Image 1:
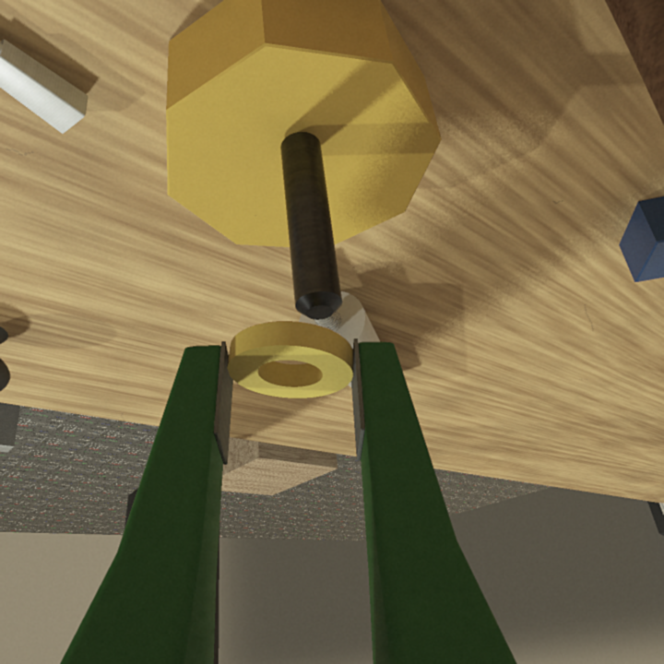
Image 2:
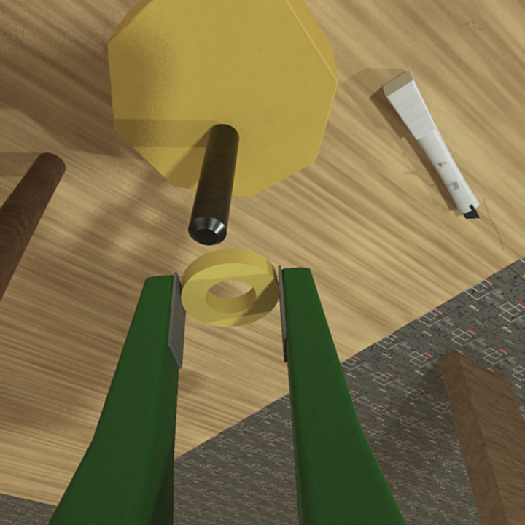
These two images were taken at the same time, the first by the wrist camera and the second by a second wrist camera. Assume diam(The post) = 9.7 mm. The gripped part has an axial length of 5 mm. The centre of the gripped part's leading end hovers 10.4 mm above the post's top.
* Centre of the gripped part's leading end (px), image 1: [291, 350]
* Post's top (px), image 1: [319, 312]
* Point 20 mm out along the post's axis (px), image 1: [330, 405]
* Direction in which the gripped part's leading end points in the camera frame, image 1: [0.03, -0.88, 0.48]
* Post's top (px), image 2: [206, 237]
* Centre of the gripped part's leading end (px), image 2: [229, 281]
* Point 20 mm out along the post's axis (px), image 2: [195, 300]
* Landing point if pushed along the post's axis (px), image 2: [233, 251]
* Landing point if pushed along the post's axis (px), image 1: [287, 302]
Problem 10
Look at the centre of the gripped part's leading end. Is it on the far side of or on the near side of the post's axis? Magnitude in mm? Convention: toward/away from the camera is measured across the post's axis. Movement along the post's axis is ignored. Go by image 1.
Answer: 5.1 mm to the near side
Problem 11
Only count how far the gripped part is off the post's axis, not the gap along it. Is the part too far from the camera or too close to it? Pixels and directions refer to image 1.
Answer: Too close to the camera, by 5.1 mm.
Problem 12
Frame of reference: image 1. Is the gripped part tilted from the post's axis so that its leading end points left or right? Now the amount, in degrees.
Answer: 8° right
